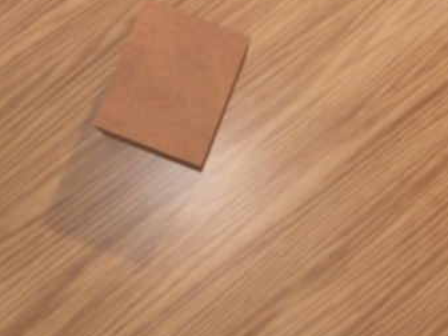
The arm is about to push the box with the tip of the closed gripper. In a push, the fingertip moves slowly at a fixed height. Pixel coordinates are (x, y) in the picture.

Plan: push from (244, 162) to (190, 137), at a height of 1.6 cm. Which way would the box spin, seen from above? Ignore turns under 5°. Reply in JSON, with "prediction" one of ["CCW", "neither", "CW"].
{"prediction": "CW"}
